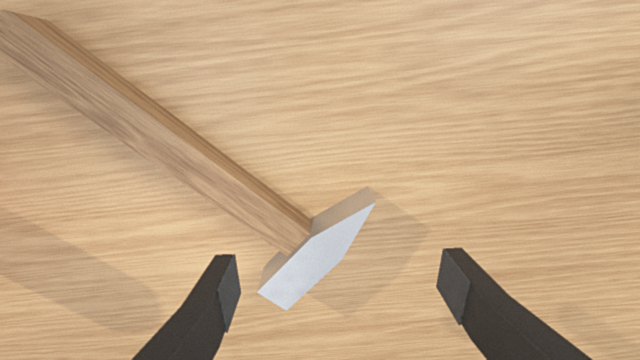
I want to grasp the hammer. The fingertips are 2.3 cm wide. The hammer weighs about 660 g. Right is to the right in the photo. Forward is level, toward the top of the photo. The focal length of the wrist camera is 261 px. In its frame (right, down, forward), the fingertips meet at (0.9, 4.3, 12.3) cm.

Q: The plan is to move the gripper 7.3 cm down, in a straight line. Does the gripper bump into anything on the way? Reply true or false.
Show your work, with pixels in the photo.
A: Path of the gripper's tip: (339, 270) to (330, 203)
Height above the table: 8.6 cm to 1.3 cm
After 6.6 cm, a finger hits the hammer at (264, 223).
Answer: true
